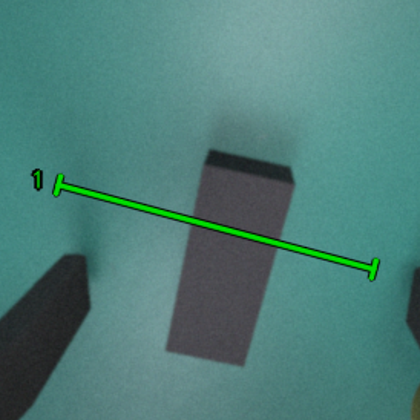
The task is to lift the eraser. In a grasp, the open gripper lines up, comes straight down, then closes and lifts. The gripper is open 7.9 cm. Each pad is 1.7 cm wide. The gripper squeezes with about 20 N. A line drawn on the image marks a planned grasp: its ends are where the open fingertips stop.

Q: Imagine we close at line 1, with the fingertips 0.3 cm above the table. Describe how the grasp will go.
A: It's held firmly, and lifts cleanly.
